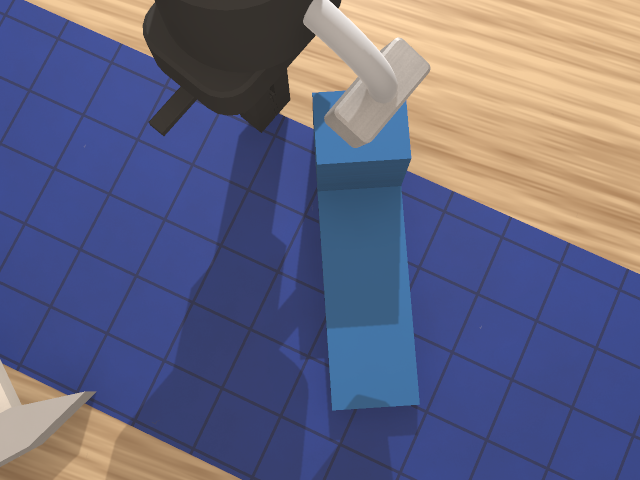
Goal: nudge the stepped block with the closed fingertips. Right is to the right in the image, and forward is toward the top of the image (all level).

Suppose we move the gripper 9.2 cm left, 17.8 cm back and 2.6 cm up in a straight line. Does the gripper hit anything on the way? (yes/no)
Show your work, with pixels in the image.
Path of the gripper's tip: (265, 108) to (92, 402)
Height above the table: 0.8 cm to 3.4 cm
Nothing is in the way.
Answer: no
